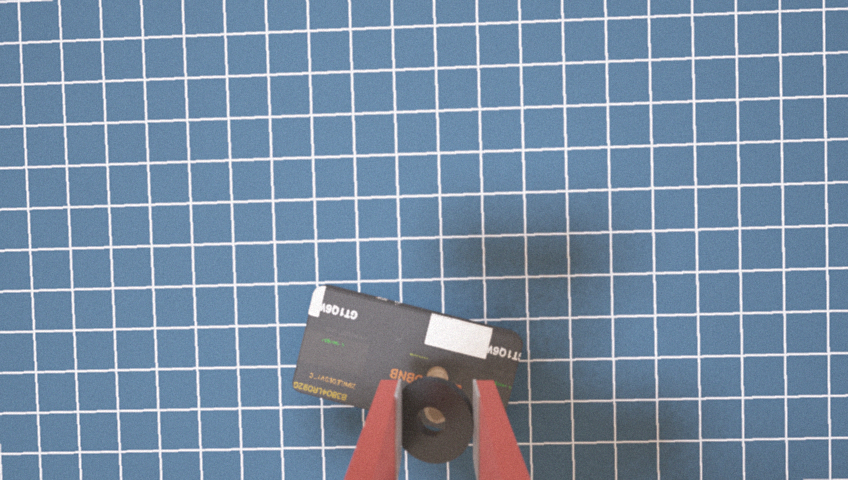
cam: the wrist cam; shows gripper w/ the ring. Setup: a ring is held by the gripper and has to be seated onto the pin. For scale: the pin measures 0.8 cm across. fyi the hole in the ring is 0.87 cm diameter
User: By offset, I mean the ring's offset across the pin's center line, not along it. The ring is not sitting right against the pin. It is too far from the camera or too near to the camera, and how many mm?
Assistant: Too near to the camera, by 0.8 mm.
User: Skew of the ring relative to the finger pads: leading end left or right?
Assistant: right
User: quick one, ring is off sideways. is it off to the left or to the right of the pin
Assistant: to the left
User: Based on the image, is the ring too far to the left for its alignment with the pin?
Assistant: Yes
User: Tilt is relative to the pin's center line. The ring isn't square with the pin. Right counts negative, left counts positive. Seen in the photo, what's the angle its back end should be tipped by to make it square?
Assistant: -14°
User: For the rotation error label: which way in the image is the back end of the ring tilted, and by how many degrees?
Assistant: Left, 14°
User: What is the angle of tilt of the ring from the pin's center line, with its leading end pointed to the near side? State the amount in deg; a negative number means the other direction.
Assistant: 2
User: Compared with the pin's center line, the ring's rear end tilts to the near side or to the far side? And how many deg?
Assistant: far side, 2°
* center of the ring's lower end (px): (434, 416)
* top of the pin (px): (437, 411)
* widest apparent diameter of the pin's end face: 17 px
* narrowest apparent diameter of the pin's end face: 17 px
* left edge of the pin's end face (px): (428, 411)
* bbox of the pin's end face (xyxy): [428, 403, 446, 420]
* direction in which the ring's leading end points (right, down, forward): [0.27, -0.06, 0.96]
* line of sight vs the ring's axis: 27°
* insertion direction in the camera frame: [0.03, -0.02, 1.00]
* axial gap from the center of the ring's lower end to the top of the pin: 6.3 mm
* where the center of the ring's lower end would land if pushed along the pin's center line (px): (434, 409)
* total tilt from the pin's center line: 14°
